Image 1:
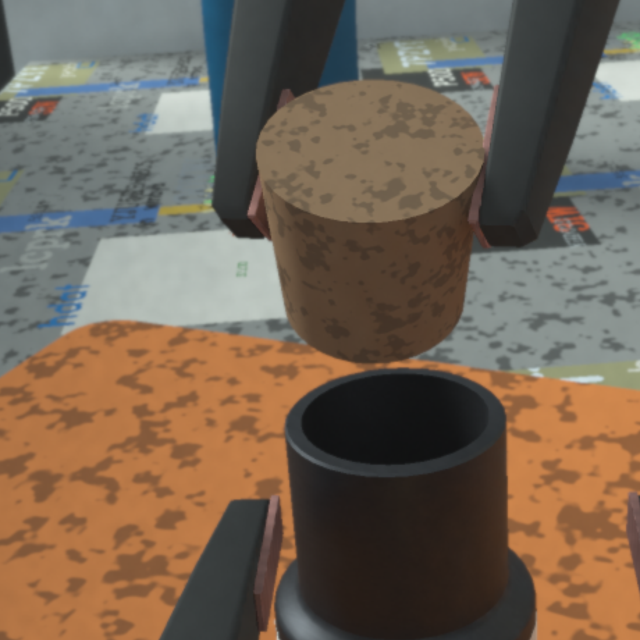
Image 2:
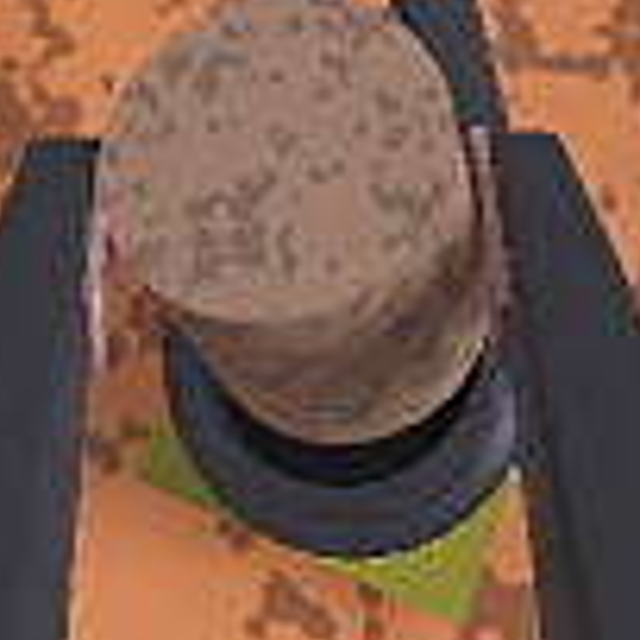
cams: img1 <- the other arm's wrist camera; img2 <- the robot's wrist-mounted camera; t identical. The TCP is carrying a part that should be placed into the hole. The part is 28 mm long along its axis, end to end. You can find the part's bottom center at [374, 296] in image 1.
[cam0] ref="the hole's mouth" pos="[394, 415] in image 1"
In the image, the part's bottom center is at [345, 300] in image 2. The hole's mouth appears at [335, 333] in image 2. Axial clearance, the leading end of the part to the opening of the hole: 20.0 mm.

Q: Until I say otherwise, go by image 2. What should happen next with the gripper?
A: Swing the part's upper end 9.7 degrees right and 19.9 degrees toward the bottom of the picture, pivoting on its bottom. Move the part 1.8 mm left and 1.1 mm toward the bottom of the picture. Then push it straight in.
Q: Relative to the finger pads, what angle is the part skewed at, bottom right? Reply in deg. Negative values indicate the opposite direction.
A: 12.8
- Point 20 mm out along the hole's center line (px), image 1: [388, 294]
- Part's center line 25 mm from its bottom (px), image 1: [370, 161]
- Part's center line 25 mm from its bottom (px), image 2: [280, 163]
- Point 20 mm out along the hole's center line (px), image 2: [326, 313]
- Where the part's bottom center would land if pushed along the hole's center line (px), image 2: [353, 321]
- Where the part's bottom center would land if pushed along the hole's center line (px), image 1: [381, 417]
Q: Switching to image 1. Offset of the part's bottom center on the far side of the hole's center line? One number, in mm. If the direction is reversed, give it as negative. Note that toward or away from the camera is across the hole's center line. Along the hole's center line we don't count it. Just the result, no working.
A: -0.4
